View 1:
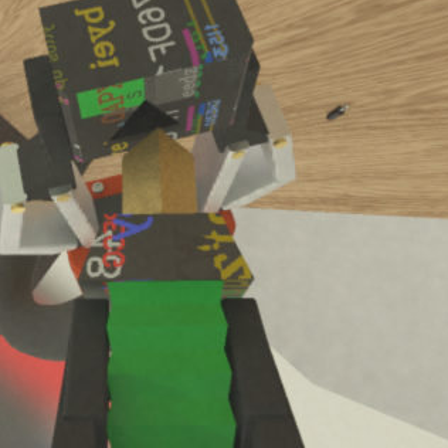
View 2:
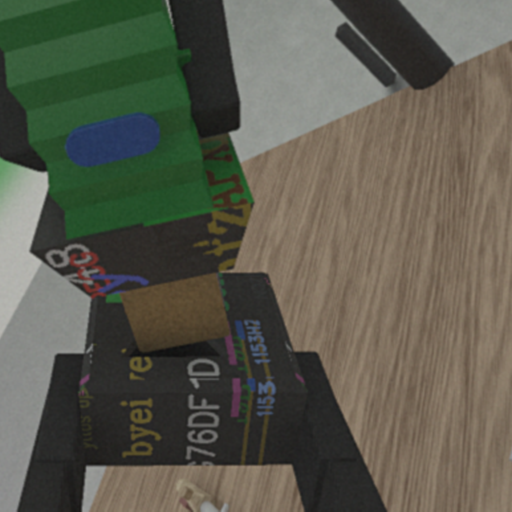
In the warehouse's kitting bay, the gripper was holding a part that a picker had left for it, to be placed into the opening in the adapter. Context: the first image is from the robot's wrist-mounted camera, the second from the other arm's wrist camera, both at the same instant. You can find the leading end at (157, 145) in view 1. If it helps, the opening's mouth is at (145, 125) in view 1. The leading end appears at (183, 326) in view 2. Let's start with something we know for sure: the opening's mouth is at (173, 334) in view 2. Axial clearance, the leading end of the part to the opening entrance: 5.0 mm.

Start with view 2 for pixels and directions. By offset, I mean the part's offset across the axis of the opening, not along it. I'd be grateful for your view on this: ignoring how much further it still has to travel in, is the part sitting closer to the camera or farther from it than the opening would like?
closer
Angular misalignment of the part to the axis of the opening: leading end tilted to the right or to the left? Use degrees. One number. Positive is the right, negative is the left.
14
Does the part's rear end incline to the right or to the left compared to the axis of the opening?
left
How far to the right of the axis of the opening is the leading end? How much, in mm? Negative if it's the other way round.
2.1
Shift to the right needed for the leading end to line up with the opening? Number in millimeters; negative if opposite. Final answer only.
-2.1
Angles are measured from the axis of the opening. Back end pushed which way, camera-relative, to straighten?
Away from the camera.
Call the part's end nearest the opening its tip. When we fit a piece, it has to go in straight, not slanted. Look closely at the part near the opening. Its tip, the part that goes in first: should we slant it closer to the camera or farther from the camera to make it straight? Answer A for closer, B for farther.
A
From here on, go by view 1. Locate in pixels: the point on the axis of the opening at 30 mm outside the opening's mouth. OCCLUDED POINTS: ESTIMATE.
(179, 236)
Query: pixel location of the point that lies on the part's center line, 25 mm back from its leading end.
(161, 241)
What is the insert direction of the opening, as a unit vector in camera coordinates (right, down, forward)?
[-0.24, -0.84, 0.49]
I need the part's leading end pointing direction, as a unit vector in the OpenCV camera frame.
[0.00, -0.87, 0.49]
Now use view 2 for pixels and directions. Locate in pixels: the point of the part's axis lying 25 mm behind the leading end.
(155, 231)
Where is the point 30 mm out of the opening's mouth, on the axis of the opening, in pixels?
(176, 218)
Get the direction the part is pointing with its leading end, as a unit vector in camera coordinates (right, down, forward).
[0.25, 0.85, 0.47]
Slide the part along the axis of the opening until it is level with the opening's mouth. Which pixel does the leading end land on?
(183, 344)
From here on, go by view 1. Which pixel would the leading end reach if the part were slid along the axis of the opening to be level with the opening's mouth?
(152, 129)
